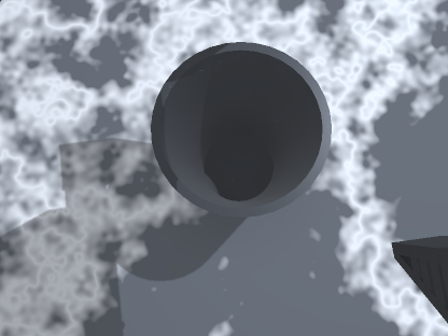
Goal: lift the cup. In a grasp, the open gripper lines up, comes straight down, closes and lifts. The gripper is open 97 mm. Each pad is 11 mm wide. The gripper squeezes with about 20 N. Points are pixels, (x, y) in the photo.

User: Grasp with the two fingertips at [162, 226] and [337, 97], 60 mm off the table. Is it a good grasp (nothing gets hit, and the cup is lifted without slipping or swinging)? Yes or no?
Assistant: Yes
